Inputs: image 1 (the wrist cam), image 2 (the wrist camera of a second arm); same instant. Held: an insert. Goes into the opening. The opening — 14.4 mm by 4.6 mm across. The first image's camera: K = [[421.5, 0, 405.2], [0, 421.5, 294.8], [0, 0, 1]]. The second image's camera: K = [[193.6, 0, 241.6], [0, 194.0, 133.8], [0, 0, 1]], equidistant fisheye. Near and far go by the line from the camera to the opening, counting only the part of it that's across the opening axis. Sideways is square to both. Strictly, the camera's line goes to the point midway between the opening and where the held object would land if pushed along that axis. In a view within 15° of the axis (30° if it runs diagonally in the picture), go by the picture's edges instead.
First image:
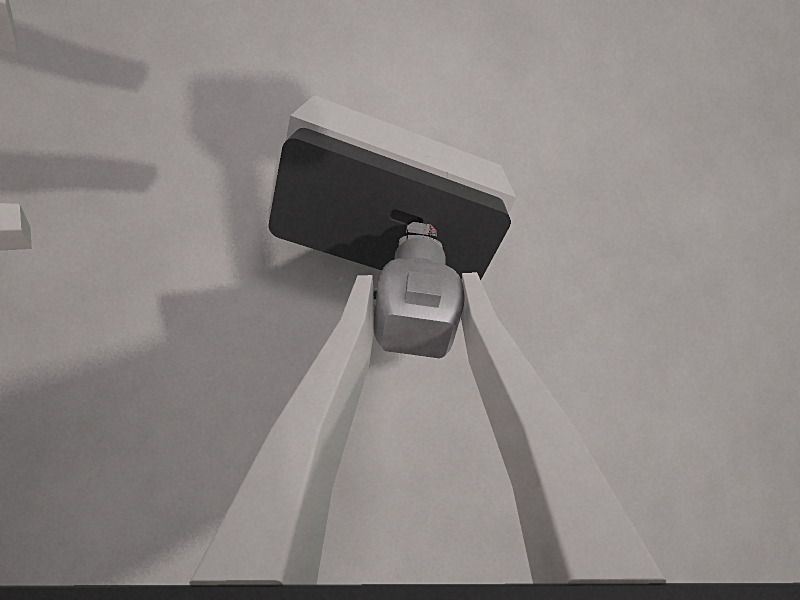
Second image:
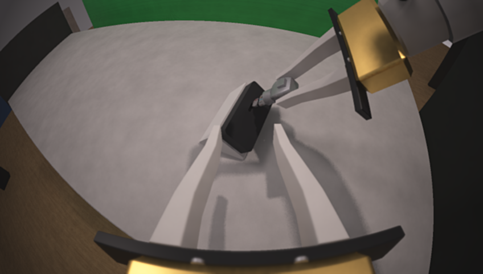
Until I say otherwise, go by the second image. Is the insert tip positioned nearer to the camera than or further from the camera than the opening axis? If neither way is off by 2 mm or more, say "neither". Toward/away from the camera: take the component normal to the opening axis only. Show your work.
The second image: leading end at (253, 104), opening at (251, 107)
The first image: leading end at (421, 225), opening at (406, 218)
Let g be the gap along the axis, d the offset away from the second image's camera, and s the offset downward in the second image
s ≈ -2.8 mm
In the second image it looks 4.7 mm out along the axis: 0.69 g + 0.72 d + 0.01 s = 4.7
In the first image it looks 6.6 mm across the axis (right is positive): 0.74 d - 0.67 s = 6.6
Solving: g = 0.2 mm, d = 6.4 mm
Final answer: further

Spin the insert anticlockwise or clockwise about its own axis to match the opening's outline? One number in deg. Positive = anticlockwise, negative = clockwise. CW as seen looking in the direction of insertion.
-11

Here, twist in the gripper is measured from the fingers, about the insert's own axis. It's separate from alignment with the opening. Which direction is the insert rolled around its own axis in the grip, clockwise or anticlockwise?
clockwise

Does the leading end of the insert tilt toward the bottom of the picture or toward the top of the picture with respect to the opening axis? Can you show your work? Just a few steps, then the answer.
Leading end at (253, 104)
50 mm back along its center line: (281, 92)
If it were straight, that would be at (279, 90)
The difference has a component of 2.1 px toward the bottom of the picture
At about 0.84 px/mm, that's 2.1 / 0.84 = 2.5 mm
Its rear end leans asin(2.5 / 50) = 3° that way, so its leading end points toward the top of the picture
Final answer: up

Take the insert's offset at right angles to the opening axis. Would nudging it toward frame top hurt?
Yes

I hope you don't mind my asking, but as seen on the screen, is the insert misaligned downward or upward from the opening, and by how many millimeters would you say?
Upward, 2.8 mm

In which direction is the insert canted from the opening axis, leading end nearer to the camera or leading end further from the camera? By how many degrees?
nearer, 1°
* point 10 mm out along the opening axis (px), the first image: (405, 229)
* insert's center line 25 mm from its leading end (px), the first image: (420, 256)
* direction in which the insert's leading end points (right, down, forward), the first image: [0.05, -0.61, 0.79]
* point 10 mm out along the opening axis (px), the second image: (256, 105)
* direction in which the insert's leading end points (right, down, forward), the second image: [-0.62, 0.18, 0.76]
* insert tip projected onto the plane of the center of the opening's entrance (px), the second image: (253, 104)
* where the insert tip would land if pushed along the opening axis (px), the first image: (421, 224)

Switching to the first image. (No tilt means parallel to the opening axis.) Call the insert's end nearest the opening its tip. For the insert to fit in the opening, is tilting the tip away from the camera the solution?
Yes

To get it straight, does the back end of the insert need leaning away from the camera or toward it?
Toward the camera
